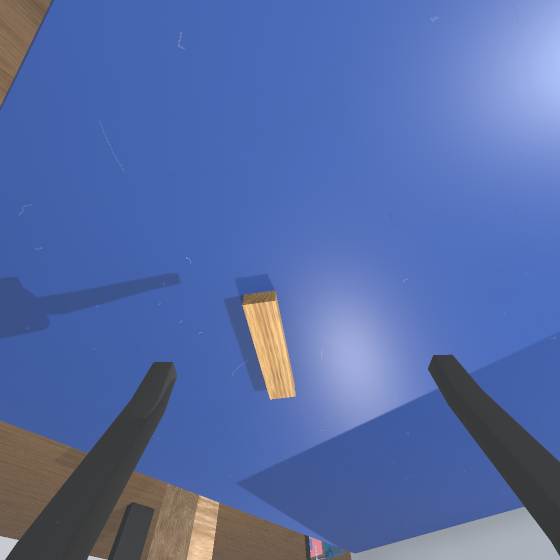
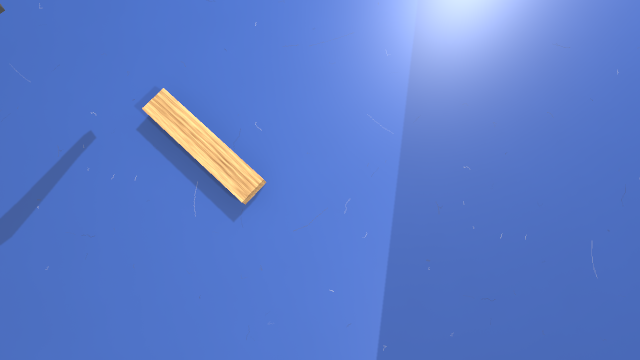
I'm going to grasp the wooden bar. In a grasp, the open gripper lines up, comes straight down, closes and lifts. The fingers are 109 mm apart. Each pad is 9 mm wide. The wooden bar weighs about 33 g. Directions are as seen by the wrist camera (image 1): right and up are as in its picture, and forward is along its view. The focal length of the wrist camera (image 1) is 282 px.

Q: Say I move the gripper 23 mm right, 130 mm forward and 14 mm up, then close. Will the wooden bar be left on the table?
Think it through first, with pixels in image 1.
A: Open fingertips: (255, 307) and (377, 304)
Their height above the table: 5 mm
Way in: a finger hits the wooden bar at (246, 318).
Answer: Yes
